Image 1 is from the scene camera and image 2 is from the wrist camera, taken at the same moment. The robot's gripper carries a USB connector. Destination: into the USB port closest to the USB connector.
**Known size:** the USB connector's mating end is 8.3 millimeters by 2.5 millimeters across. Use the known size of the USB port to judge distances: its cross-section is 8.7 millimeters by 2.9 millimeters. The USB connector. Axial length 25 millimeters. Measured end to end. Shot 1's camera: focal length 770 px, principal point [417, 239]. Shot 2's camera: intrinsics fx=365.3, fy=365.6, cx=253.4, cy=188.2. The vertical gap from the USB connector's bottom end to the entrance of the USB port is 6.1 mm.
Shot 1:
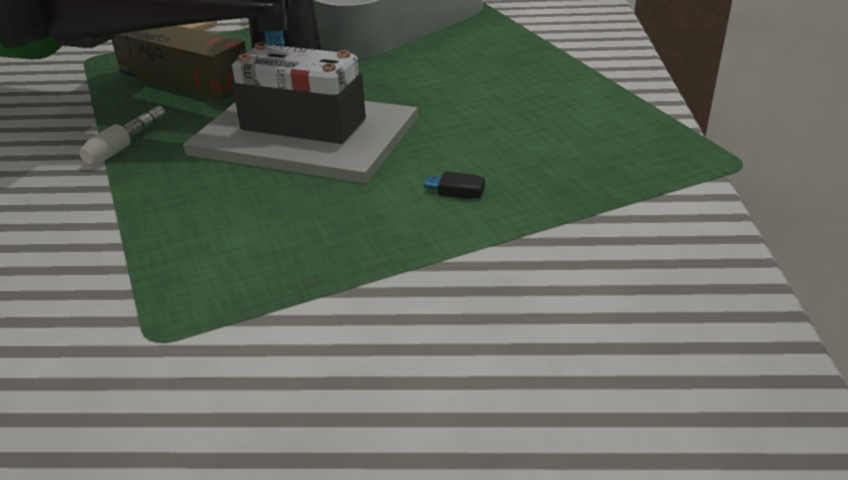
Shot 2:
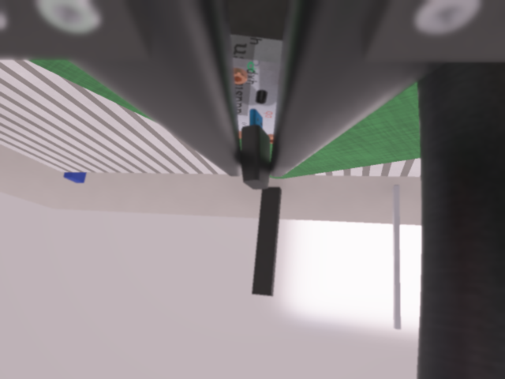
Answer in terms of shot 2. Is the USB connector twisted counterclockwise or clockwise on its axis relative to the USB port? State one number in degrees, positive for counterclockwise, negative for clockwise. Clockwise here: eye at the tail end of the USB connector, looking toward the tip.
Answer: 25
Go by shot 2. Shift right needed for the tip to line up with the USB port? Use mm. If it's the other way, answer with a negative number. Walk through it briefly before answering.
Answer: Tip at [256, 113], USB port at [261, 97]
Gap along the axis ≈ 6.1 mm
Pushed straight in, it lands at [258, 97]
Its miss has a component of 3.3 px left
Scale that way ≈ 2.89 px/mm
Offset = 3.3 / 2.89 = 1.1 mm
So: 1.1
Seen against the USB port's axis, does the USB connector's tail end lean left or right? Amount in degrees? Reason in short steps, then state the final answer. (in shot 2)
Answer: Tip at [256, 113]
20 mm back along its center line: [255, 168]
If it were straight, that would be at [250, 168]
The difference has a component of 5.5 px right
At about 3.05 px/mm, that's 5.5 / 3.05 = 1.8 mm
Its tail end leans asin(1.8 / 20) = 5° that way, so its tip points left
So: right, 5°
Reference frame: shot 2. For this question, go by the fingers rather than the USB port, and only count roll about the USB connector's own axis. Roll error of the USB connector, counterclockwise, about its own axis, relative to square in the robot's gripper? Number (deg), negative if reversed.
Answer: 21
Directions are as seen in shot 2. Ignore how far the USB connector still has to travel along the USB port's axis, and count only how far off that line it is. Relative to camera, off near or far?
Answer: Far
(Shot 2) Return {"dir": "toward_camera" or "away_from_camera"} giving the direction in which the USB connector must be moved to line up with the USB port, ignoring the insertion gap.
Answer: {"dir": "toward_camera"}
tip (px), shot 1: [275, 44]
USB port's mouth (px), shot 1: [276, 55]
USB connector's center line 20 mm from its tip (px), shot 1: [270, 1]
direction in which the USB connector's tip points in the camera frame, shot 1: [0.01, 0.86, 0.51]
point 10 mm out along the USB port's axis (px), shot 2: [258, 123]
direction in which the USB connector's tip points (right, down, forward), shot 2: [0.01, -0.96, 0.28]
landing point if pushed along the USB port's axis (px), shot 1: [277, 56]
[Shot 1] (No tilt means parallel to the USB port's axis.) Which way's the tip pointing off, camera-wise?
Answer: Toward the camera.
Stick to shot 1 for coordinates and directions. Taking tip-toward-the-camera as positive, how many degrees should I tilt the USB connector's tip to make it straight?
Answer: -5 degrees
